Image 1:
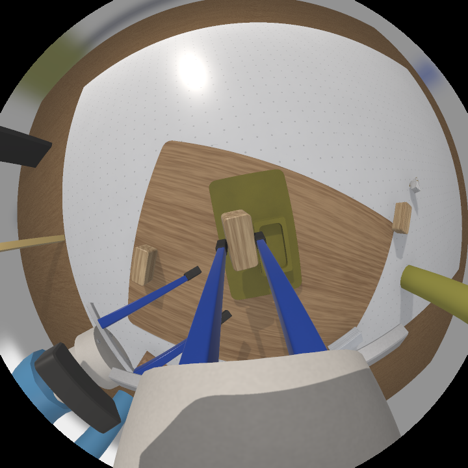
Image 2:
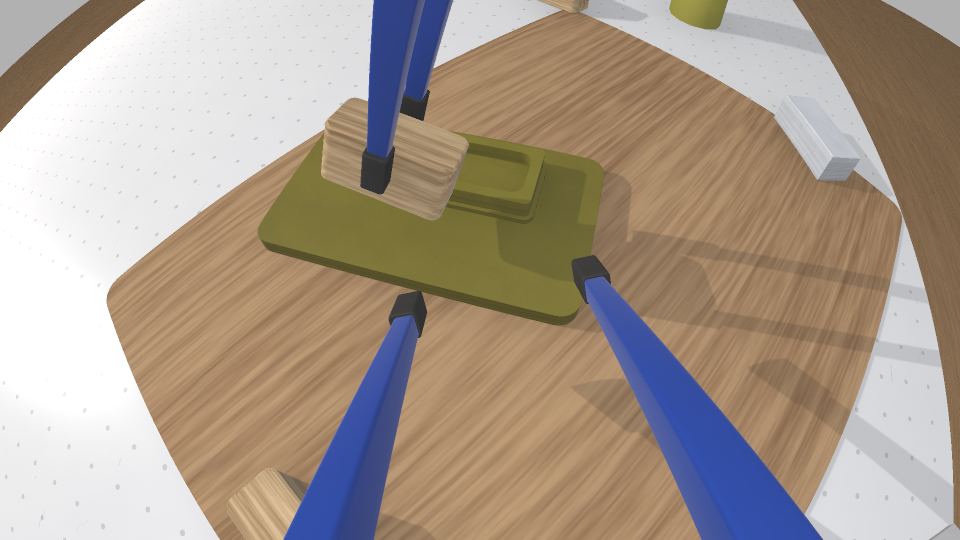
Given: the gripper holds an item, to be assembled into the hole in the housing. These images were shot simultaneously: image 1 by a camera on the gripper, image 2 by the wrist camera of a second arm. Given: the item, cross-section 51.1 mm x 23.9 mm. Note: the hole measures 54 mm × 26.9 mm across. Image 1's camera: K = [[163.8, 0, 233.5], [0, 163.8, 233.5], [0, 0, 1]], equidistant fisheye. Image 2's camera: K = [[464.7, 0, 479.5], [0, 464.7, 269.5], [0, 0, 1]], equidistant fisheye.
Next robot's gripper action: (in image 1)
Tilt the item's back end 12° left and 13° up in the image, pivoting on its leading end. Move the item 41.7 mm right and 15.1 mm down in the image. Then push it straight in.
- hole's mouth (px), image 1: (274,247)
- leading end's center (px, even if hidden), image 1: (236,235)
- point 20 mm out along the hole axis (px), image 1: (277,250)
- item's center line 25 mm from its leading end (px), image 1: (242,244)
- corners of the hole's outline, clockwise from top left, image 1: (258,226), (281,222), (288,267), (266,272)
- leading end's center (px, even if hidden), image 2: (387,182)
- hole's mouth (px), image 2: (470,162)
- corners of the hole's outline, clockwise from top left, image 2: (426,135), (533,154), (520,194), (406,171)
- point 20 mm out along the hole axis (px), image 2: (469,129)
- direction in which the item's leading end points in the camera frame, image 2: [-0.29, 0.60, 0.75]
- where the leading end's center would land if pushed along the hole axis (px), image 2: (393,211)
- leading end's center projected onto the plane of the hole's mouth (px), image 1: (237,234)
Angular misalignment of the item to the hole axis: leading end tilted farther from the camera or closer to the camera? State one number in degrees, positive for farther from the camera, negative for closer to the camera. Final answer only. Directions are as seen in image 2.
-3
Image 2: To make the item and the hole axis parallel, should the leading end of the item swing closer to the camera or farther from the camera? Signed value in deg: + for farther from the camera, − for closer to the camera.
3
